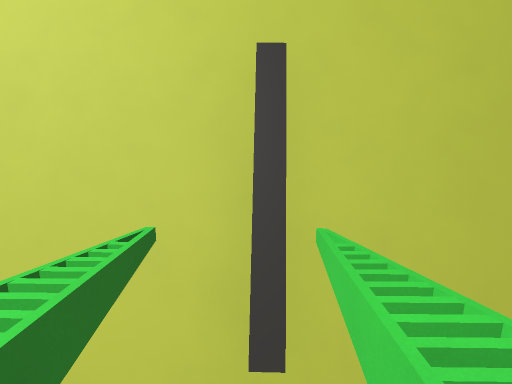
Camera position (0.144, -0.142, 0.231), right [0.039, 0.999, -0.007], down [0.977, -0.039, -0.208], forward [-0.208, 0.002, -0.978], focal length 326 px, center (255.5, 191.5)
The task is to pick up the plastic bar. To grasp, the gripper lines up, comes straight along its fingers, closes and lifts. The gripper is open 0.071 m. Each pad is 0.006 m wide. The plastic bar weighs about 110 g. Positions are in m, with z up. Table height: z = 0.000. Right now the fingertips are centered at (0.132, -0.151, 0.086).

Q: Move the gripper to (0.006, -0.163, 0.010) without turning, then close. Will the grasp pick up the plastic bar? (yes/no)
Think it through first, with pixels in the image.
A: Open fingertips: (175, 75) and (269, 75)
Their height above the table: 0.010 m
Way in: a finger hits the plastic bar at (270, 77).
Answer: no
